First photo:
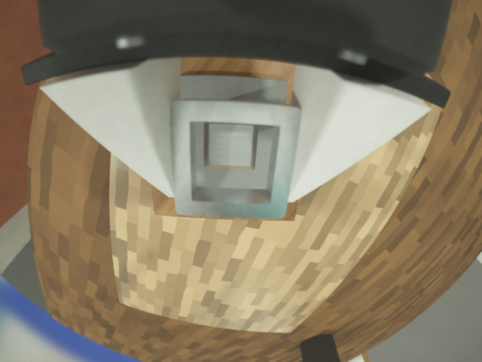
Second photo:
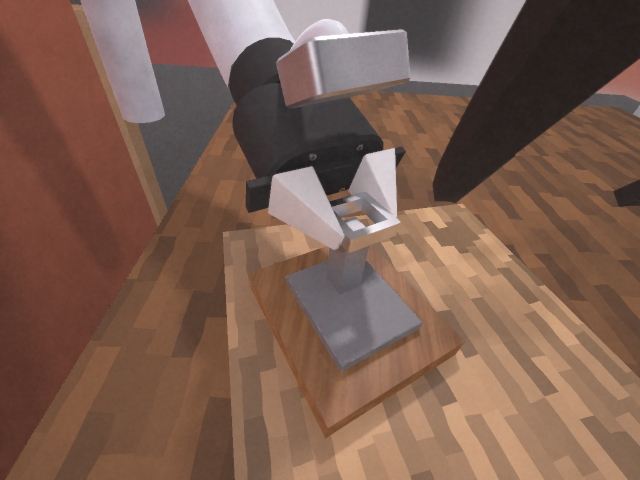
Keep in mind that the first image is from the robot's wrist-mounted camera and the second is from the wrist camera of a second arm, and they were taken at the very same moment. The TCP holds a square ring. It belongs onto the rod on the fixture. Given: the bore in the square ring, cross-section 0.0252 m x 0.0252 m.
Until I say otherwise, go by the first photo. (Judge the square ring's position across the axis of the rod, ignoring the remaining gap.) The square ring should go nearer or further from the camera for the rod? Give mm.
Nearer, 2.7 mm.
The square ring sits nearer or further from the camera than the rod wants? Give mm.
Further, 2.7 mm.
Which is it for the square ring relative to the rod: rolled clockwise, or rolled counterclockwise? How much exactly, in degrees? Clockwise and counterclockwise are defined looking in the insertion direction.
0°
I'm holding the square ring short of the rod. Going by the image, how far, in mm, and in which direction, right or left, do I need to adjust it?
1.0 mm, left
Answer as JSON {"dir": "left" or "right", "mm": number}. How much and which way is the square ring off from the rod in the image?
{"dir": "right", "mm": 1.0}
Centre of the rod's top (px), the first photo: (230, 145)
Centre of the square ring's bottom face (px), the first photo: (233, 154)
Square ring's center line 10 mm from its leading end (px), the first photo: (232, 165)
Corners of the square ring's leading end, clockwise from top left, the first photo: (178, 98), (292, 104), (278, 203), (182, 199)
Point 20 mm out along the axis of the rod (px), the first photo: (229, 167)
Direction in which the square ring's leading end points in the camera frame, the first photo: [-0.03, -0.43, 0.90]
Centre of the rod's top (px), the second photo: (352, 226)
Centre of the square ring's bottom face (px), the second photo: (356, 226)
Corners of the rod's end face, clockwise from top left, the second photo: (336, 222), (355, 216), (368, 229), (349, 236)
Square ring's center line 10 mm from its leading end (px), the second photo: (358, 213)
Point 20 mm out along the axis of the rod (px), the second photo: (356, 200)
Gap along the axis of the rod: 1.5 mm
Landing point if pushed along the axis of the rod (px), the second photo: (356, 228)
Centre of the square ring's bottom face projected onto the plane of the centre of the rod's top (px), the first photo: (233, 153)
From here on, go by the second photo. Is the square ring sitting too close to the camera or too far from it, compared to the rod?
Too close
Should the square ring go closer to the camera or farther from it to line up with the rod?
Farther
